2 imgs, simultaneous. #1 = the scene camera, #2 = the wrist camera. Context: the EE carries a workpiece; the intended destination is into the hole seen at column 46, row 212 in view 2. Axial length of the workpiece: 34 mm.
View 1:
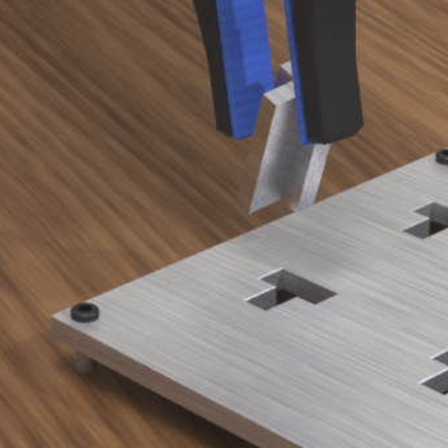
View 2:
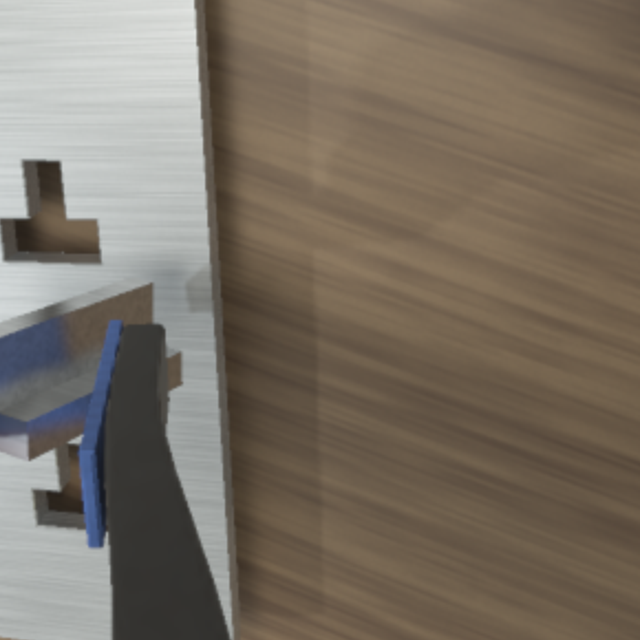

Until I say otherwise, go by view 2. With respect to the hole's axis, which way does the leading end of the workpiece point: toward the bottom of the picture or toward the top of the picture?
Down

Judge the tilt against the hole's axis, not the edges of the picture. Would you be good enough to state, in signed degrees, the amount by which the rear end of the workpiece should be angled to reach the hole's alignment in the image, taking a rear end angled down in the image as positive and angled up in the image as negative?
+4°

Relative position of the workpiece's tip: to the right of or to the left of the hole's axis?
Right

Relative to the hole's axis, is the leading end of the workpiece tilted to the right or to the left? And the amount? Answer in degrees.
20 deg right

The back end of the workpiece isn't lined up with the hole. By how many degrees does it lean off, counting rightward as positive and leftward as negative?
-20°

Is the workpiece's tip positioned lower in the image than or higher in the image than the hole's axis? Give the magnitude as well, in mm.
14 mm lower

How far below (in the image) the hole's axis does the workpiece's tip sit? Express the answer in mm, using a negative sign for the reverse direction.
14

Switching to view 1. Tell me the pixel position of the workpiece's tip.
(266, 196)

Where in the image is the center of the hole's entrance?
(283, 292)

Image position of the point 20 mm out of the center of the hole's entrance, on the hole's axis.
(284, 213)

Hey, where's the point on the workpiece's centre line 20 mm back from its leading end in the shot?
(283, 133)

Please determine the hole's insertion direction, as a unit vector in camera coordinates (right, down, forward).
[0.03, 0.89, 0.45]

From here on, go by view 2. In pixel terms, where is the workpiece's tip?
(142, 327)

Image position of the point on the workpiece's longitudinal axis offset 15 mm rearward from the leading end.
(78, 353)

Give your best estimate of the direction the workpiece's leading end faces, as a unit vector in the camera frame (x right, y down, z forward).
[0.58, -0.21, 0.79]

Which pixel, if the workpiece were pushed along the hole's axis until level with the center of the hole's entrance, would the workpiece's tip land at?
(166, 299)

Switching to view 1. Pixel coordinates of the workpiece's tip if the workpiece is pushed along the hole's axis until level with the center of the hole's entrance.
(266, 244)

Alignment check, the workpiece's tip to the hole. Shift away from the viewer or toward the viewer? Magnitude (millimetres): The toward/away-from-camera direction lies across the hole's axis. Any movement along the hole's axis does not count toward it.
25 mm toward

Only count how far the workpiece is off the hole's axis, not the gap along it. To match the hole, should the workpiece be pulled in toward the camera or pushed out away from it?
Pulled in
